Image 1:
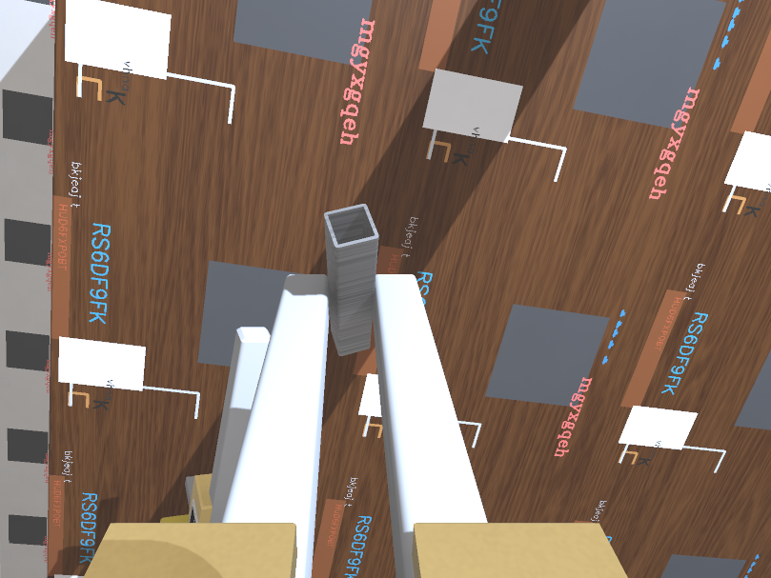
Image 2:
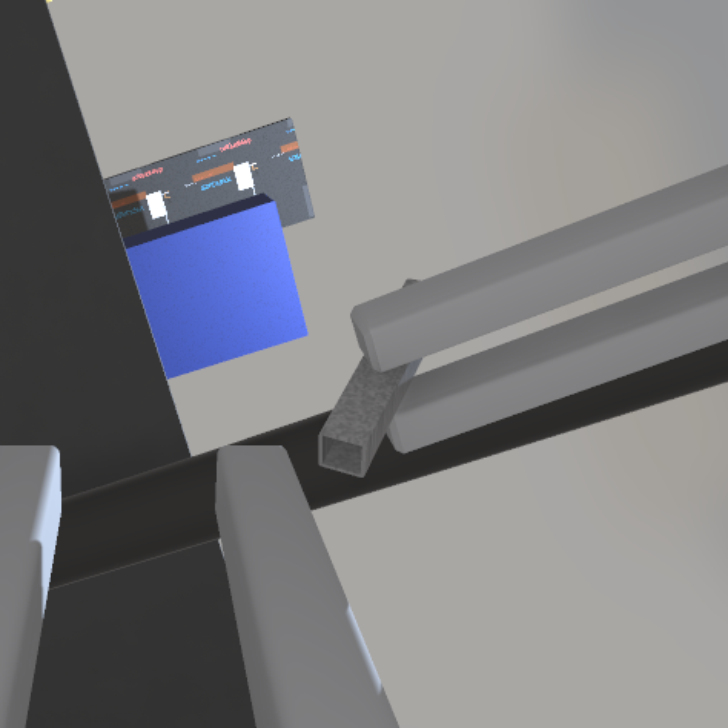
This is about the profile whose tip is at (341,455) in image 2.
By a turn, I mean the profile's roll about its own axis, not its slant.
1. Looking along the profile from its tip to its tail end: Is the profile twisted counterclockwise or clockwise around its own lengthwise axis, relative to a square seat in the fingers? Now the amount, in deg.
clockwise, 16.5°
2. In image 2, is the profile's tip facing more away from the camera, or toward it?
toward
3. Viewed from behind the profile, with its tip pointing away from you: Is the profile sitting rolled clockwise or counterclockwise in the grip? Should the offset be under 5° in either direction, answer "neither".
counterclockwise
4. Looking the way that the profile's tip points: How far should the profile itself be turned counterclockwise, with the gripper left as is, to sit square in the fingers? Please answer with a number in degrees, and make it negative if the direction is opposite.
-16.5
